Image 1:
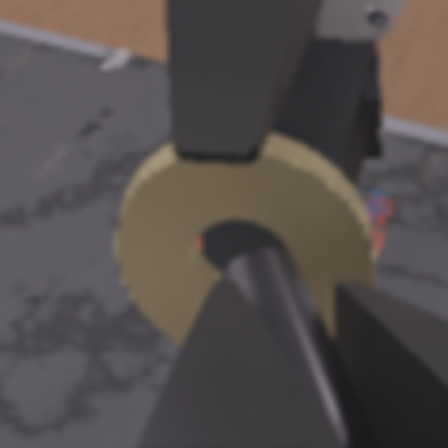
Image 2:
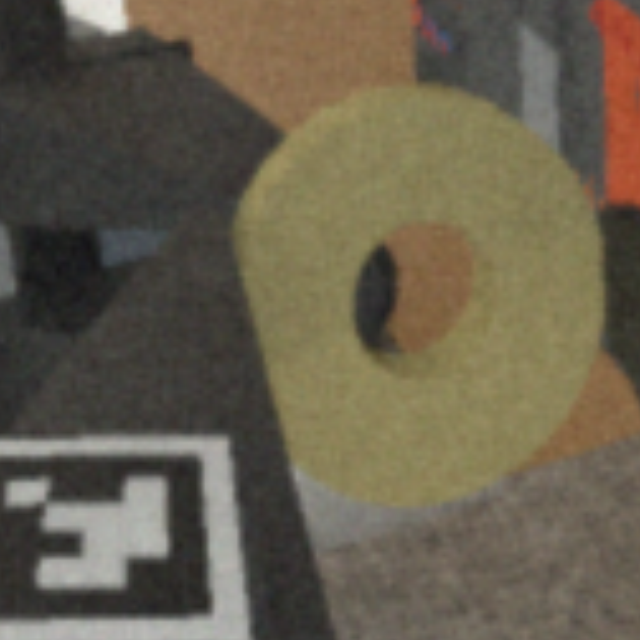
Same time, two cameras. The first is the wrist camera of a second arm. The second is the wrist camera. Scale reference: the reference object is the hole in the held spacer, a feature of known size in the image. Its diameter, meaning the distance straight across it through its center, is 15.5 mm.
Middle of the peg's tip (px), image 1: [257, 273]
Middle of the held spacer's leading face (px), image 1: [241, 262]
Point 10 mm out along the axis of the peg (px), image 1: [238, 224]
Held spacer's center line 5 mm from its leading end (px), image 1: [244, 241]
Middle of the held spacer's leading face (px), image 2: [405, 277]
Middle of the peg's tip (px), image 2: [346, 282]
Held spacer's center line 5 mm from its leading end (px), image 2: [423, 298]
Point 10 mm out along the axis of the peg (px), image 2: [365, 289]
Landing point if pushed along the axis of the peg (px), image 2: [389, 273]
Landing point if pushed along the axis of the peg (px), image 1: [255, 298]

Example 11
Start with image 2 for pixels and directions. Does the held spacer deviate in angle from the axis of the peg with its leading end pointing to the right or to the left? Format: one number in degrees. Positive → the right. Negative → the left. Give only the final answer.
-7.7

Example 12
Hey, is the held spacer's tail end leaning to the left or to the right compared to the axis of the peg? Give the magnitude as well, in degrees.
7.7 deg right

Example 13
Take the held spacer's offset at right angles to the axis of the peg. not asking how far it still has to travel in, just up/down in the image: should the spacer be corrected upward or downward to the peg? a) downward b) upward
a

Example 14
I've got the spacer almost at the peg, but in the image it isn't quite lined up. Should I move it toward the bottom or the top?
bottom

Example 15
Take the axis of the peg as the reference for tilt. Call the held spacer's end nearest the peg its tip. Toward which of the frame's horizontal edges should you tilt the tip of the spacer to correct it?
Toward the bottom edge

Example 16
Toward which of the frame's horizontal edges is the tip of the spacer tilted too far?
Toward the top edge

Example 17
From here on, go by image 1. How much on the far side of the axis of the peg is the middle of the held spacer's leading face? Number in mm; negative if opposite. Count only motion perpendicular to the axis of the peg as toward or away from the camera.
5

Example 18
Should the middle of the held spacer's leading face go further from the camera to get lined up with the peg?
No
